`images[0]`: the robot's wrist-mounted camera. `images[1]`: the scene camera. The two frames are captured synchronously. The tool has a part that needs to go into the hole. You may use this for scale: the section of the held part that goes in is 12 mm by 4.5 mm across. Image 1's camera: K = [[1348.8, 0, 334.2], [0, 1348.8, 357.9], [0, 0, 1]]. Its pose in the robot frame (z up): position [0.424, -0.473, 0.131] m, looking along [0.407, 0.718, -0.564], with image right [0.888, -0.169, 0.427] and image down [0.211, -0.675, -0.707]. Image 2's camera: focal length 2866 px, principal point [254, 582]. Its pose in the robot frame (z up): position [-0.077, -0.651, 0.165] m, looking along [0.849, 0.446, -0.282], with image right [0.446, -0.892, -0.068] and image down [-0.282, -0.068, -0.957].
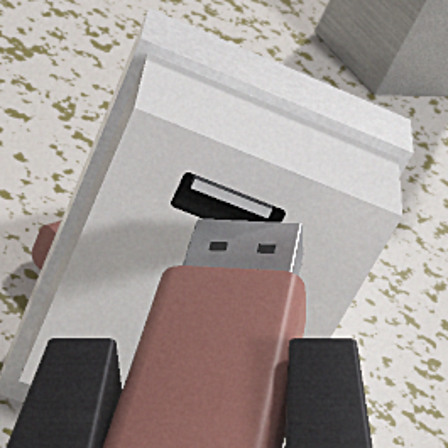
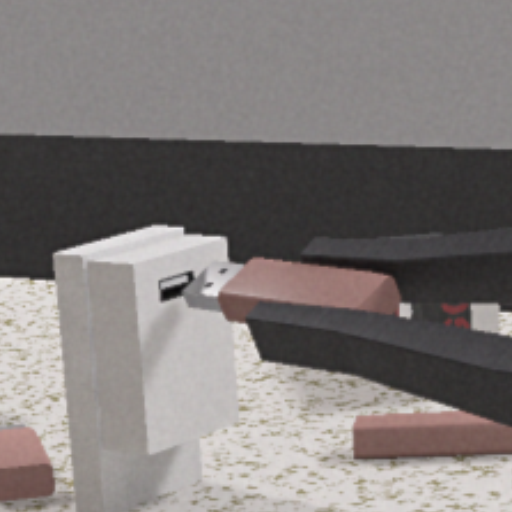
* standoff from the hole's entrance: 4 mm
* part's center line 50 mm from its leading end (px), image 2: [373, 307]
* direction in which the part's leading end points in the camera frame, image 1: [0.09, -0.61, 0.79]
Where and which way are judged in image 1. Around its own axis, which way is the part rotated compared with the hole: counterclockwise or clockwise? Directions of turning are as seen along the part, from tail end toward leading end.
counterclockwise
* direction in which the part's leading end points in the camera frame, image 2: [-0.74, -0.17, 0.65]
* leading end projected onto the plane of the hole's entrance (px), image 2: [185, 282]
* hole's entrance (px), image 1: [228, 208]
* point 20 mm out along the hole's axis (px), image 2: [248, 291]
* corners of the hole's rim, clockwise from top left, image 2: [158, 280], [194, 269], [195, 292], [160, 303]
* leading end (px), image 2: [200, 284]
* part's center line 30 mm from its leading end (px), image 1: [206, 405]
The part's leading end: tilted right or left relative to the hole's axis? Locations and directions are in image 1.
right
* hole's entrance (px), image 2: [177, 286]
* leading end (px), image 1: [250, 236]
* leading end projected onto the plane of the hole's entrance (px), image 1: [252, 216]
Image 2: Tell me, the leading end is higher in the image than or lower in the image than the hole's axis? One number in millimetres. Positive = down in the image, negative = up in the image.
-1
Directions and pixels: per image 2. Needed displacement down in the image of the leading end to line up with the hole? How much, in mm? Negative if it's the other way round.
1
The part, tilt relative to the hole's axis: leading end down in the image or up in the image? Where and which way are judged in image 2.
up
